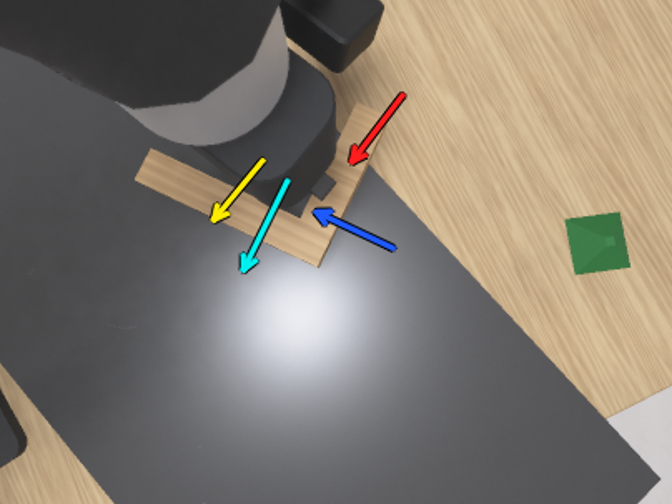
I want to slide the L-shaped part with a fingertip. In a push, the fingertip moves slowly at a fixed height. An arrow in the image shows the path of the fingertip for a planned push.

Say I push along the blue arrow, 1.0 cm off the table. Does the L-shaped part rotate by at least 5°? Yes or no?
No

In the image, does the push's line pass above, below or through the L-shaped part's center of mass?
Through it

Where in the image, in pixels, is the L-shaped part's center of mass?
(280, 194)

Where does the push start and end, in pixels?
From (393, 248) to (316, 211)
